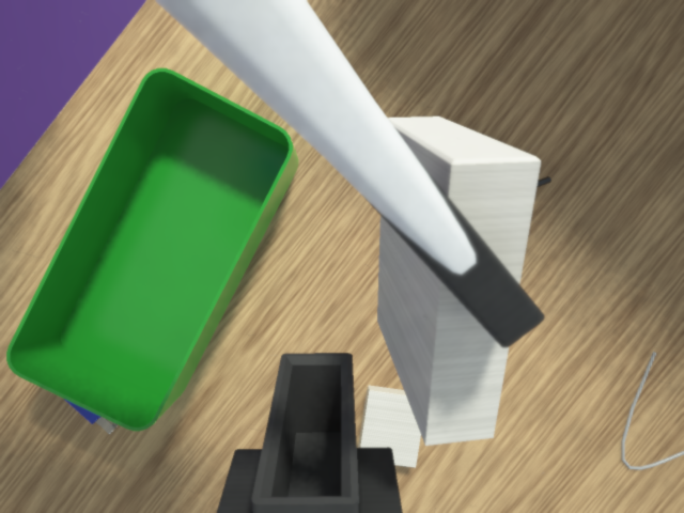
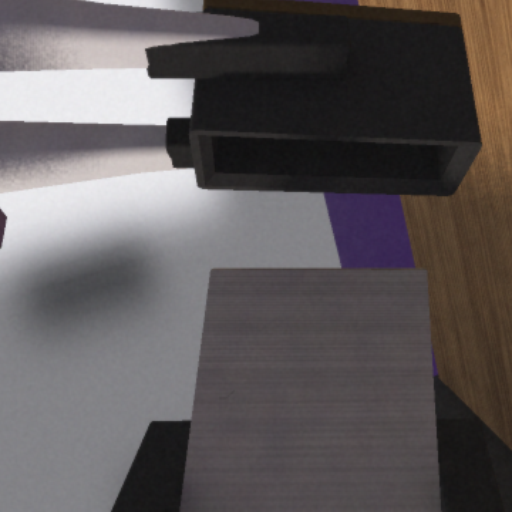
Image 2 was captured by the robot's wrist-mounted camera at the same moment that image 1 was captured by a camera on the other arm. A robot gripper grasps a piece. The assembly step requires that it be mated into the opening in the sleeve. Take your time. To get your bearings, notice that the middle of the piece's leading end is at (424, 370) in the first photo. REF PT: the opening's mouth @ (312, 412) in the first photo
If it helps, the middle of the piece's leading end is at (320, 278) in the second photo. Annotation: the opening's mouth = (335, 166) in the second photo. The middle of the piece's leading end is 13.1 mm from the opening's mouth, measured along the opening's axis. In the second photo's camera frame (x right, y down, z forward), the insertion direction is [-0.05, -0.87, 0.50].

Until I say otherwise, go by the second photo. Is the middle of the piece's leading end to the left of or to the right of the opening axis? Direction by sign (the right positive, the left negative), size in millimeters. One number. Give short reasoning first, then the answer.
Leading end at (320, 278), opening at (335, 166)
Gap along the axis ≈ 13.1 mm
Pushed straight in, it lands at (319, 226)
Its miss has a component of 16.7 px to the left
Scale that way ≈ 4.55 px/mm
Offset = 16.7 / 4.55 = 3.7 mm
Answer: -3.7
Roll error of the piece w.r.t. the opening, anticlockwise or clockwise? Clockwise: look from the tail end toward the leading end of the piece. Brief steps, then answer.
Across its leading end, its midline runs from (219, 278) to (420, 278)
Matched to the opening, that would run from (217, 273) to (418, 283)
So it's rolled about 8° anticlockwise
Answer: Anticlockwise
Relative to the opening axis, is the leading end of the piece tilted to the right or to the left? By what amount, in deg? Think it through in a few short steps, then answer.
Leading end at (320, 278)
30 mm back along its center line: (316, 418)
If it were straight, that would be at (322, 418)
The difference has a component of 6.5 px to the left
At about 4.9 px/mm, that's 6.5 / 4.9 = 1.3 mm
Its tail end leans asin(1.3 / 30) = 2° that way, so its leading end points to the right
Answer: Right, 2 degrees
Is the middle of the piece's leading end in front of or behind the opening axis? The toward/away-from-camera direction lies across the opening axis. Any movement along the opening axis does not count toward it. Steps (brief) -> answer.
The second photo: leading end at (320, 278), opening at (335, 166)
The first photo: leading end at (424, 370), opening at (312, 412)
Let g be the gap along the axis, d the offset away from the second photo's camera, and s the offset to the right in the second photo
s ≈ -3.7 mm
In the second photo it looks 25.5 mm out along the axis: 0.86 g + 0.5 d + 0.01 s = 25.5
In the first photo it looks 28.3 mm across the axis (right is positive): 1.0 d - 0.03 s = 28.3
Solving: g = 13.3 mm, d = 28.2 mm
Answer: Behind
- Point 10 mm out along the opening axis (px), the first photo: (311, 380)
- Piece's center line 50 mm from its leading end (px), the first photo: (441, 173)
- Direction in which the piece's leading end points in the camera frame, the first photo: [0.00, 0.91, 0.41]
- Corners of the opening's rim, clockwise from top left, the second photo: (210, 141), (461, 151), (441, 188), (214, 181)
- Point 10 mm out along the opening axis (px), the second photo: (336, 211)
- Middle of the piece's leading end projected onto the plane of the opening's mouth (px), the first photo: (421, 413)
